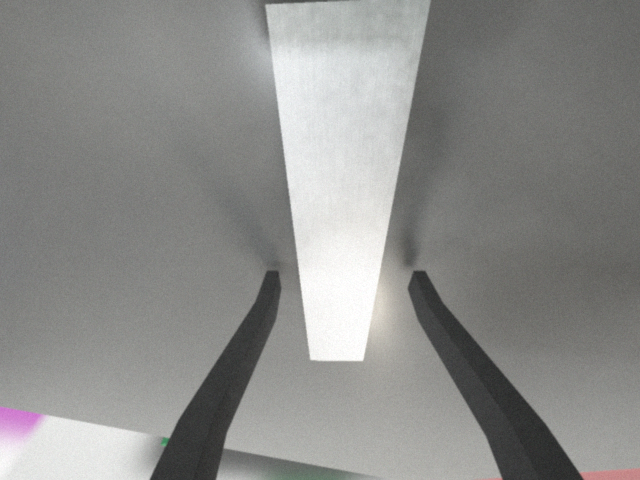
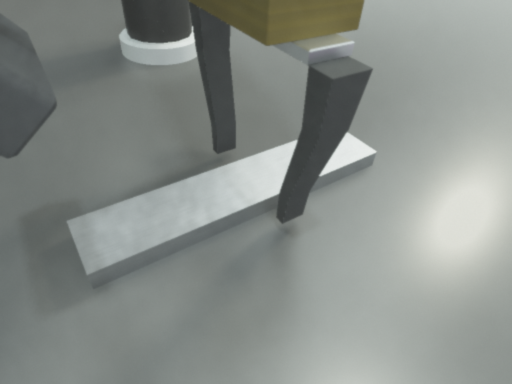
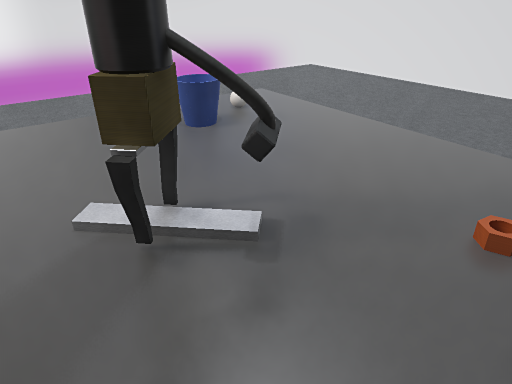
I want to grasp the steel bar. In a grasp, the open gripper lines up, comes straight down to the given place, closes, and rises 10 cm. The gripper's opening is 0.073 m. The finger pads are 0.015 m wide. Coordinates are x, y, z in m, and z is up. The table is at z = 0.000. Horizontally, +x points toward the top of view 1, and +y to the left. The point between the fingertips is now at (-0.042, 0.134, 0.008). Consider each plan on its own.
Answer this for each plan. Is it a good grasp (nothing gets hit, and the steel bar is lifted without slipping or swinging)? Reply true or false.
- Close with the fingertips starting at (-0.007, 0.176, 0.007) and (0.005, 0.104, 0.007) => false
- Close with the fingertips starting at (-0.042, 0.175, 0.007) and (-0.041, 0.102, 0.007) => true
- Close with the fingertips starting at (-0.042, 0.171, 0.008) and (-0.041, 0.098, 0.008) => true
